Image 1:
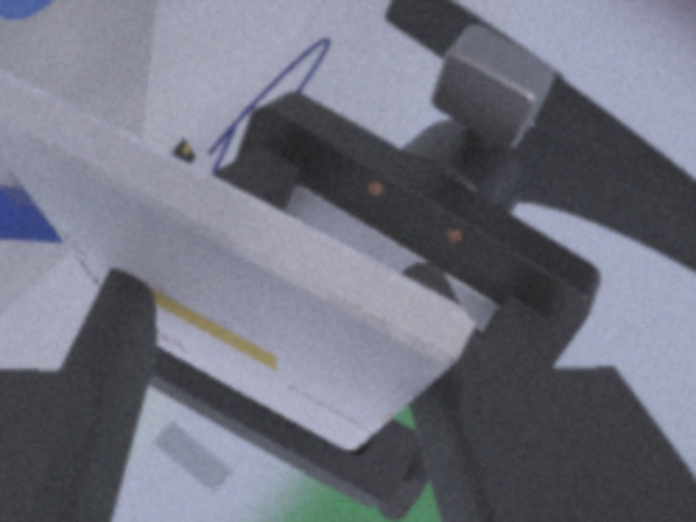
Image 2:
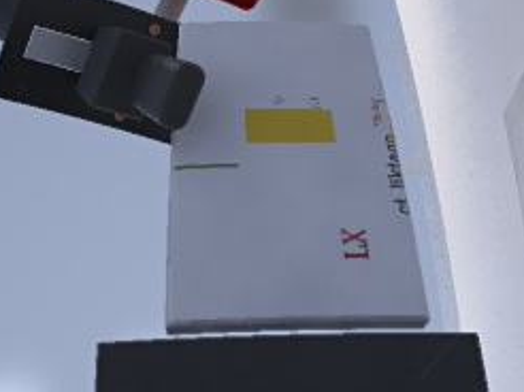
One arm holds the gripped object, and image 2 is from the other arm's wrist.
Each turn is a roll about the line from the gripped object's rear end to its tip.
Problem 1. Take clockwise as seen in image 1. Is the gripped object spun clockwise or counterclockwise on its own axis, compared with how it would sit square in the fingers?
Clockwise

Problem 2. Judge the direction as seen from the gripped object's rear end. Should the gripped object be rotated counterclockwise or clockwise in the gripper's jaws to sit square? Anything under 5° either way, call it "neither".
Counterclockwise

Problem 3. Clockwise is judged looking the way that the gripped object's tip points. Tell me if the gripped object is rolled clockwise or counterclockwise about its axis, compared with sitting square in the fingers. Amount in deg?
Clockwise, 29°

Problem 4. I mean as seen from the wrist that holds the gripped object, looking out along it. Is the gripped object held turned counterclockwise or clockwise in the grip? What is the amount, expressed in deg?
Clockwise, 29°

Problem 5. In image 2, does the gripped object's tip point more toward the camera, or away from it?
Toward
